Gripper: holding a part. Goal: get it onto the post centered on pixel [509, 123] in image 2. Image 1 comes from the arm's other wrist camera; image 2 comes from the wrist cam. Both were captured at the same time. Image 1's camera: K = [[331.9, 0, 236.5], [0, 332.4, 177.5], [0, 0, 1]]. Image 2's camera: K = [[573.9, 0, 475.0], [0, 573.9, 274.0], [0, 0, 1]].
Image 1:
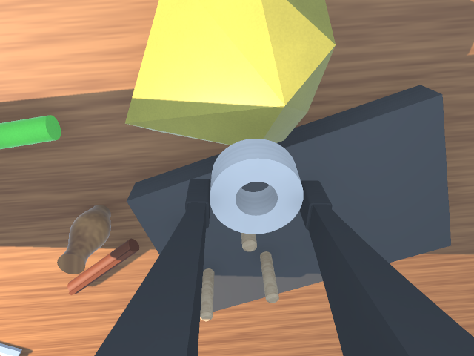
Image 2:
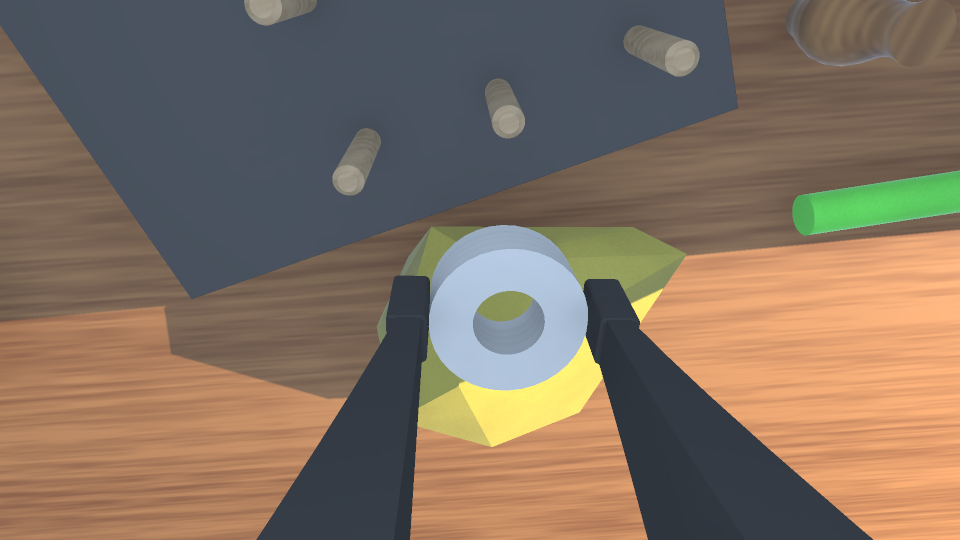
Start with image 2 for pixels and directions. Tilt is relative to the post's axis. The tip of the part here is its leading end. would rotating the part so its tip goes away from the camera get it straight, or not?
no

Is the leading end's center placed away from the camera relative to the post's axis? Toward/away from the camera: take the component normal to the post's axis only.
yes

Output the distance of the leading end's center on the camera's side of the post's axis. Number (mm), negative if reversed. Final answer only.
-38.1

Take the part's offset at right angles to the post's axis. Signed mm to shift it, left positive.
-9.2 mm

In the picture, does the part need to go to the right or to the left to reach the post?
It needs to go to the right.

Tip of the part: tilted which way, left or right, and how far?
2° to the left

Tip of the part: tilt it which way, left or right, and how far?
2° to the right

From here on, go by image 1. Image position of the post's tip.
[249, 248]

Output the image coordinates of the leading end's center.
[254, 176]

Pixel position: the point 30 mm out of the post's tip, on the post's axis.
[255, 299]

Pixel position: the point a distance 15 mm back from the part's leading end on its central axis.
[256, 198]

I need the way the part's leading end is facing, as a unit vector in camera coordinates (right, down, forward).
[-0.01, -0.55, 0.84]

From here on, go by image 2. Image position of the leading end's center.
[502, 292]

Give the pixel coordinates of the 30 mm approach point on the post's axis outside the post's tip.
[524, 168]

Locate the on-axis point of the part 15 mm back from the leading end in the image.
[508, 323]

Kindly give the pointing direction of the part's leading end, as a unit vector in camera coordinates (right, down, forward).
[-0.05, -0.40, 0.92]

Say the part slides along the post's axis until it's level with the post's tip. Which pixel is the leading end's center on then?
[501, 286]

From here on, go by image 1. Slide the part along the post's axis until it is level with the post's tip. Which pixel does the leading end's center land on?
[253, 173]
